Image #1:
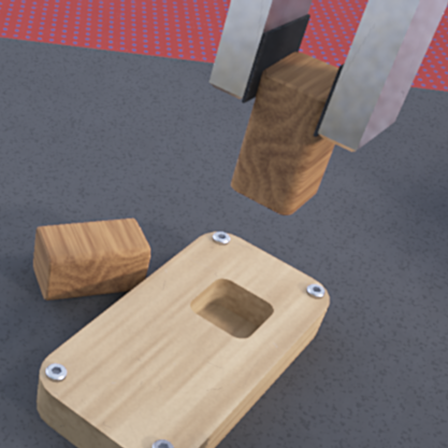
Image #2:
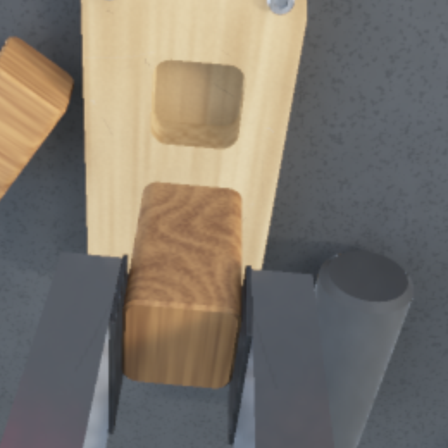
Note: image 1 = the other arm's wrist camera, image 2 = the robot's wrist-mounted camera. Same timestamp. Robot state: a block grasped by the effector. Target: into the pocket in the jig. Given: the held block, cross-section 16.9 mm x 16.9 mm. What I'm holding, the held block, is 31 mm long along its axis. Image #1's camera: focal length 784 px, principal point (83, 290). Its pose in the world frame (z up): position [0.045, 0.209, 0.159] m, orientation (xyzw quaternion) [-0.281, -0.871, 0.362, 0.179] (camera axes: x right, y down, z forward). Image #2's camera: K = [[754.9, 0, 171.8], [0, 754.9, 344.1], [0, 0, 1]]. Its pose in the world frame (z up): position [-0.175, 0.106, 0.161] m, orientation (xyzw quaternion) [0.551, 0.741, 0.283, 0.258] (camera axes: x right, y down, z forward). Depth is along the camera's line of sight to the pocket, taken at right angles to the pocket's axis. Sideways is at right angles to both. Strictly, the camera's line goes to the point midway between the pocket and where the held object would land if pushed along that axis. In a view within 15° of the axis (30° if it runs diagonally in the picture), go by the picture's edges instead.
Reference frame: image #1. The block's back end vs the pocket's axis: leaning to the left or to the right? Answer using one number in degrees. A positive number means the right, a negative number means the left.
0
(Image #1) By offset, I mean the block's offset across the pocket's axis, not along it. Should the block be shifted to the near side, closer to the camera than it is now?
No
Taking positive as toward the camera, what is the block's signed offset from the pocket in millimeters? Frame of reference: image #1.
+1.0 mm
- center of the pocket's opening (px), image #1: (232, 307)
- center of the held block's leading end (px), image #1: (273, 189)
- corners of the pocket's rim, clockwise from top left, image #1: (184, 306), (221, 274), (278, 308), (243, 343)
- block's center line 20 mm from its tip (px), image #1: (297, 117)
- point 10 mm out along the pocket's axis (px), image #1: (240, 281)
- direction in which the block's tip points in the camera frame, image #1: [-0.11, 0.73, 0.67]
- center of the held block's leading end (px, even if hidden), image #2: (189, 224)
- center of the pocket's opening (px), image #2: (196, 106)
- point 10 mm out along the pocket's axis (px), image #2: (194, 130)
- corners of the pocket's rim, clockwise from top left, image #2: (153, 58), (247, 66), (236, 150), (149, 142)
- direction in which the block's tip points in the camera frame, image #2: [0.07, -0.70, 0.71]
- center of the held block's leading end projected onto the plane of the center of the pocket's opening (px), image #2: (200, 110)
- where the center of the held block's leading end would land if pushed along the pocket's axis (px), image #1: (233, 310)
